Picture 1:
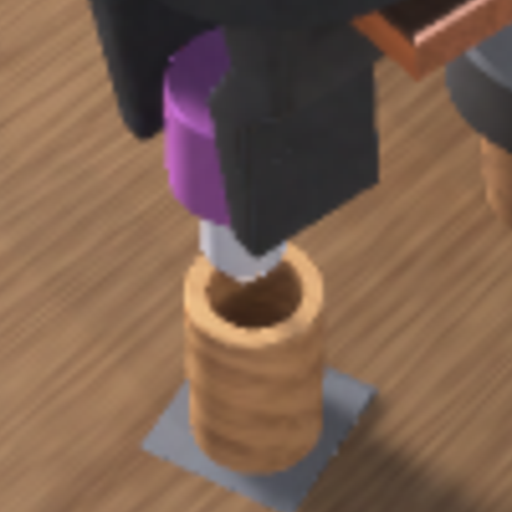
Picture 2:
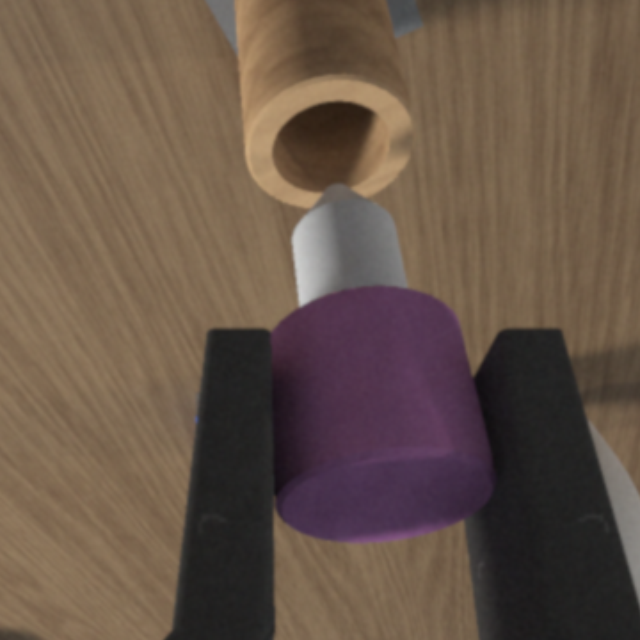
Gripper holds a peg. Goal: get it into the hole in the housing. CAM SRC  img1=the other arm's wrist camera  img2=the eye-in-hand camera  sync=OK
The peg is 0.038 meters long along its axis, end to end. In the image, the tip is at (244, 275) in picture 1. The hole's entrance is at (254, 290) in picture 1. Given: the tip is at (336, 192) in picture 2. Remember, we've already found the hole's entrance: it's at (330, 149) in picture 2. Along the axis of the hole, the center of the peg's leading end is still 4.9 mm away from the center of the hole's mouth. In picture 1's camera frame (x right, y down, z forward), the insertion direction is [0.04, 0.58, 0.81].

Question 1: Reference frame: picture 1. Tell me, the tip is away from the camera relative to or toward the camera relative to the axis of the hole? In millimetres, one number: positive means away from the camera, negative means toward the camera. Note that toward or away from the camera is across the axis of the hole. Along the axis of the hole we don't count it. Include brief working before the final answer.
Picture 1: tip at (244, 275), hole at (254, 290)
Picture 2: tip at (336, 192), hole at (330, 149)
Let g be the gap along the axis, d the offset away from picture 1's camera, and s the offset to the right in picture 1
s ≈ -1.3 mm
In picture 1 it looks 2.1 mm out along the axis: 0.62 g + 0.79 d = 2.1
In picture 2 it looks 4.7 mm out along the axis: 0.68 g - 0.53 d - 0.51 s = 4.7
Solving: g = 5.0 mm, d = -1.2 mm
So: -1.2
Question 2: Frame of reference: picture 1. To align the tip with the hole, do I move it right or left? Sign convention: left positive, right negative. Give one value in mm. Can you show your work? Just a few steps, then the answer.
Tip at (244, 275), hole at (254, 290)
Gap along the axis ≈ 4.9 mm
Pushed straight in, it lands at (245, 297)
Its miss has a component of 9.7 px left
Scale that way ≈ 7.33 px/mm
Offset = 9.7 / 7.33 = 1.3 mm
So: -1.3
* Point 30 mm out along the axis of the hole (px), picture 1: (253, 143)
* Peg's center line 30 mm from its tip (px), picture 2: (373, 424)
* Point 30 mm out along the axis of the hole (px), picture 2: (364, 370)
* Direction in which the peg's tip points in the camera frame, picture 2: [-0.06, -0.85, 0.53]
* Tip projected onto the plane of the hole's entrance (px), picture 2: (332, 161)
